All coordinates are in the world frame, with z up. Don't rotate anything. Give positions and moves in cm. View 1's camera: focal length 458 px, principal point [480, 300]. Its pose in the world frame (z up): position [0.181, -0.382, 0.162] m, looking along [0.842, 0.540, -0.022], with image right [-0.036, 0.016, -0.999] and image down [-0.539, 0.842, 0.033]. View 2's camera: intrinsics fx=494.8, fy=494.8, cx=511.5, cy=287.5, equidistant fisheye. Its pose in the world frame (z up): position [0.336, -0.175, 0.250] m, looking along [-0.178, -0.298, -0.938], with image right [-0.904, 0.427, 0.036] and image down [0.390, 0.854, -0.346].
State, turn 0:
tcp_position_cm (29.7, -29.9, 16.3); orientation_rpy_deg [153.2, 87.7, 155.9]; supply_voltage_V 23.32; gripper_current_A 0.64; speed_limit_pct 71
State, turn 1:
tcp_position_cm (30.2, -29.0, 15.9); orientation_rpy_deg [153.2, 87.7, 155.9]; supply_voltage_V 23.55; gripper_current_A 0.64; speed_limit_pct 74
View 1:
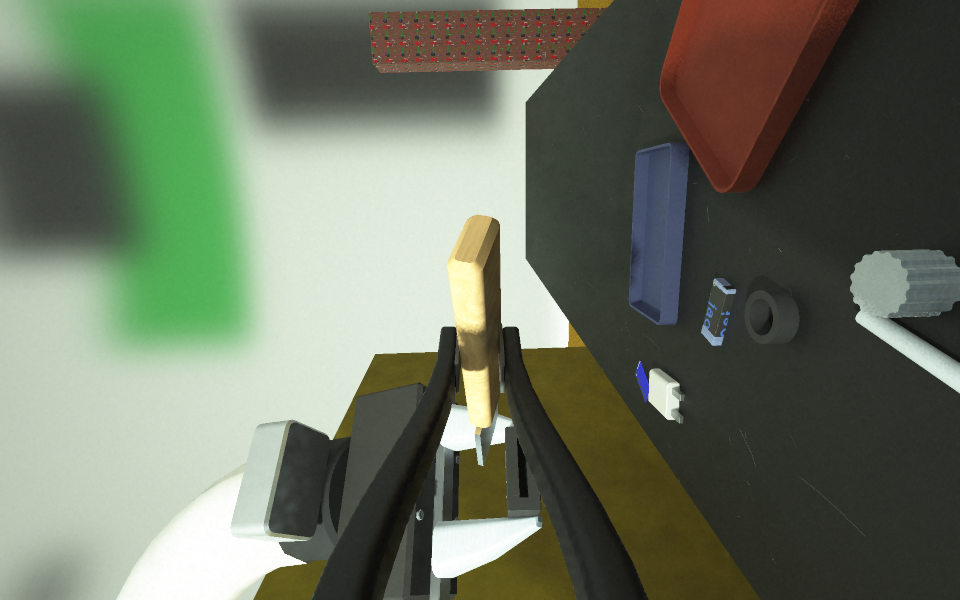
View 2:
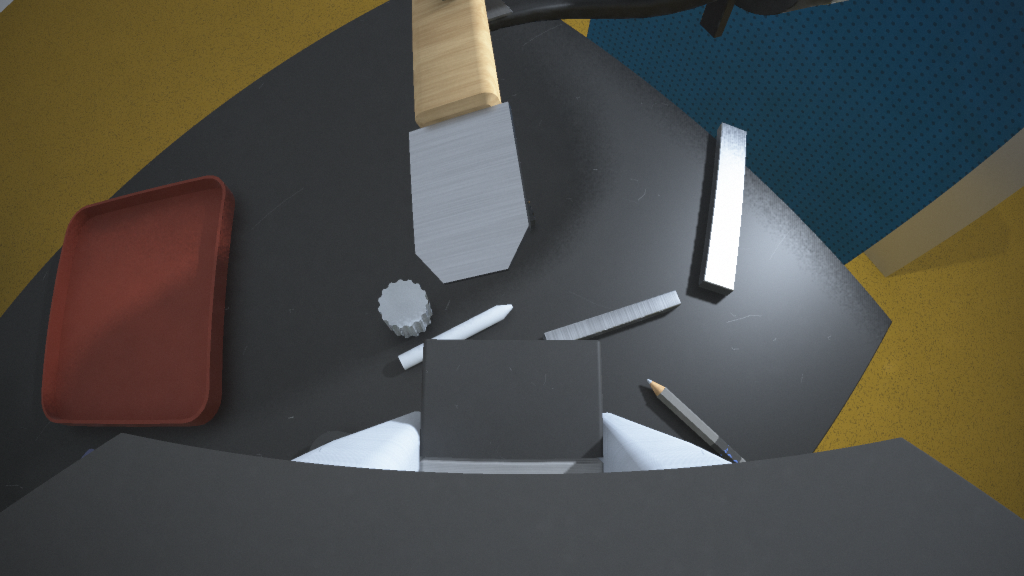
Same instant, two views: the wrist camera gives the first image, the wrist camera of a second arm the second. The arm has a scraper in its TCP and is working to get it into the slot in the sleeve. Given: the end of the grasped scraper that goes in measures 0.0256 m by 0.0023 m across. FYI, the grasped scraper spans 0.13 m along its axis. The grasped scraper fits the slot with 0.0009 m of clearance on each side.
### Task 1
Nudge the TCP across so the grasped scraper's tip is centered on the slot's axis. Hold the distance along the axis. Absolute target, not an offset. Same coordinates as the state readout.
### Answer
(29.4, -28.7, 14.4)
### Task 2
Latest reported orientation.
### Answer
[153.2, 87.7, 155.9]
